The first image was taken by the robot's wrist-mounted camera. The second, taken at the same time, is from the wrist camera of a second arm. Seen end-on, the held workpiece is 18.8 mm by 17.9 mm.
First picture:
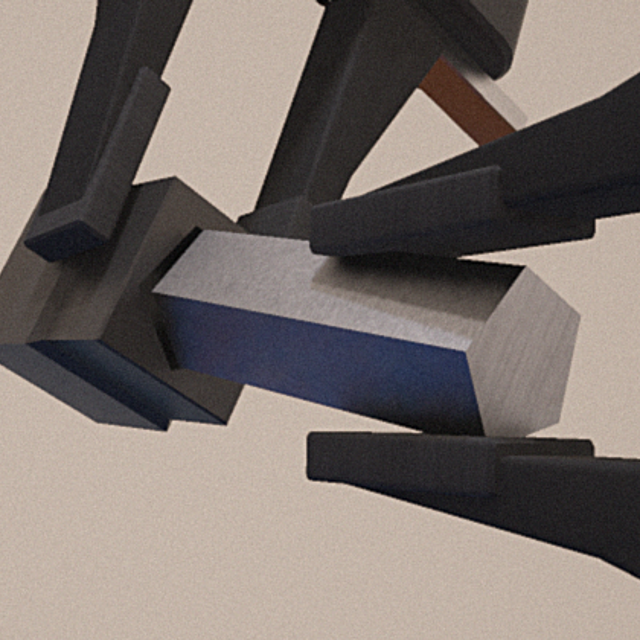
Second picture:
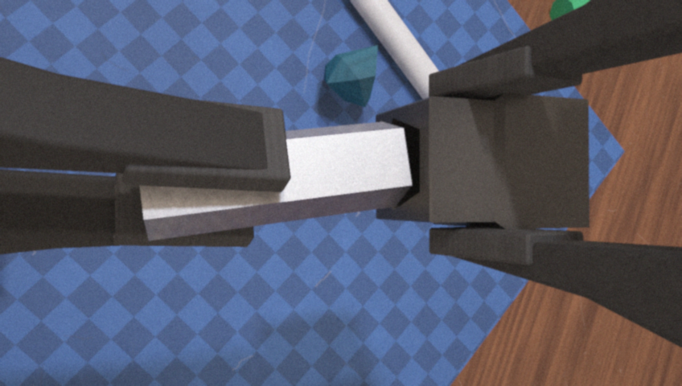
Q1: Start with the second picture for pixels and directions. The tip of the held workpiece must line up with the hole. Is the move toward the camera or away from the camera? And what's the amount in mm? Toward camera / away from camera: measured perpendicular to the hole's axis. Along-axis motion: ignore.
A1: 0 mm
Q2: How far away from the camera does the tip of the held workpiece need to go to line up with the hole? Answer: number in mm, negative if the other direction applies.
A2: 0
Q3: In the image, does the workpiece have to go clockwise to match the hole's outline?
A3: Yes.
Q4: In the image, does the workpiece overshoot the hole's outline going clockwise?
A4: No.
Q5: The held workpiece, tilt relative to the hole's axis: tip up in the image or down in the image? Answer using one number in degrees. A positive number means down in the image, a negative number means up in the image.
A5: -8
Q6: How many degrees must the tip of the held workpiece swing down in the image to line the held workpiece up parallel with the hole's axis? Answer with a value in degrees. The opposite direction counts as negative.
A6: 8
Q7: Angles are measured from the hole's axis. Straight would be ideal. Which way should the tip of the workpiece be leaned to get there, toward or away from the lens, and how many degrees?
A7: Away from the lens, 5°
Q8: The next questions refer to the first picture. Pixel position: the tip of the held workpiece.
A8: [209, 301]
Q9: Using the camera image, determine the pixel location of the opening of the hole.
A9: [203, 303]
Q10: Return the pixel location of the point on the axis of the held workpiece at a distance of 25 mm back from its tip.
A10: [339, 326]
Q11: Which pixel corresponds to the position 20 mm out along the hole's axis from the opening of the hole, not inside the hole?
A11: [296, 299]
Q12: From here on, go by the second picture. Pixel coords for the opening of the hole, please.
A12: [400, 163]
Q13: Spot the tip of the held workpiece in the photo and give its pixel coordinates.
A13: [393, 162]
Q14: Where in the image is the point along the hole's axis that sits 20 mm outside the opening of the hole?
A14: [311, 160]
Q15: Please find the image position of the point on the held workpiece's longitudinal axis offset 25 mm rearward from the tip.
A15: [278, 175]
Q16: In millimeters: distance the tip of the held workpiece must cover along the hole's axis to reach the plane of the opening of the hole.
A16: 2 mm
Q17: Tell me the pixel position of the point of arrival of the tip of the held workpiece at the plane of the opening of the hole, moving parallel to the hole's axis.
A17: [400, 162]
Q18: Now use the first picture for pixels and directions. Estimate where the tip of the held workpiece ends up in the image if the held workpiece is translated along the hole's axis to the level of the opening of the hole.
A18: [202, 301]
